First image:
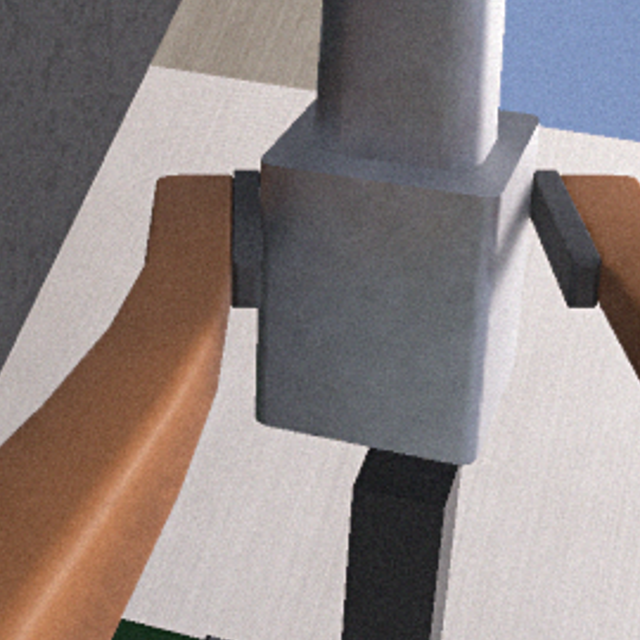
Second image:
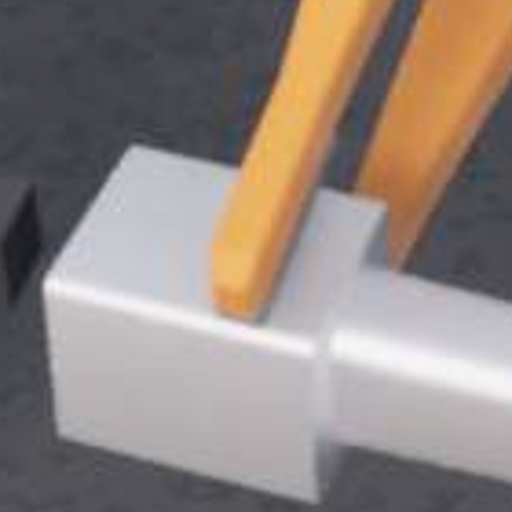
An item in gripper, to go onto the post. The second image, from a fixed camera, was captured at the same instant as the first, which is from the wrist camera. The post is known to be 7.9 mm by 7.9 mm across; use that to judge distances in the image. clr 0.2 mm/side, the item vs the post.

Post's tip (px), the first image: (408, 468)
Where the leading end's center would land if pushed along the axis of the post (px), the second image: (21, 277)
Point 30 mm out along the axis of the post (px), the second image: (368, 298)
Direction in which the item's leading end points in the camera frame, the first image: [-0.02, 0.91, 0.42]
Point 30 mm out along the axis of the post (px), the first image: (438, 156)
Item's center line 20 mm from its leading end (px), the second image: (320, 345)
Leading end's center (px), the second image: (96, 289)
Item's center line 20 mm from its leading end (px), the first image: (403, 172)
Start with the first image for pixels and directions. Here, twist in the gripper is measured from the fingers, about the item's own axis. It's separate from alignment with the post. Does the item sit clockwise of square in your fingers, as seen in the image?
Yes
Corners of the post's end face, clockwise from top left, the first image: (375, 432), (463, 451), (444, 507), (352, 487)
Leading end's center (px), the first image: (388, 391)
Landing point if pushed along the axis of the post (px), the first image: (383, 454)
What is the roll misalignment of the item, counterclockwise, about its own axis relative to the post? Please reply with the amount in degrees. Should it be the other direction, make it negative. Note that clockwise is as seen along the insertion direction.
-1
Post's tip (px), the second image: (22, 246)
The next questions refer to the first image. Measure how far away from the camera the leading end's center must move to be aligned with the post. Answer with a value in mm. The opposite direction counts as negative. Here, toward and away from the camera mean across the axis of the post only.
-2
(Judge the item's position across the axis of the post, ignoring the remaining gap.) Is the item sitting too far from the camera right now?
Yes
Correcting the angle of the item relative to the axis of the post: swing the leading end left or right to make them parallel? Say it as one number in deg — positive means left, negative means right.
1
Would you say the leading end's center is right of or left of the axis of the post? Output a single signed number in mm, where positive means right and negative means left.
-2
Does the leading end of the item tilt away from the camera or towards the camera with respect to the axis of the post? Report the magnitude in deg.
5° towards
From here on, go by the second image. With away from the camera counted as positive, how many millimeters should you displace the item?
-1 mm
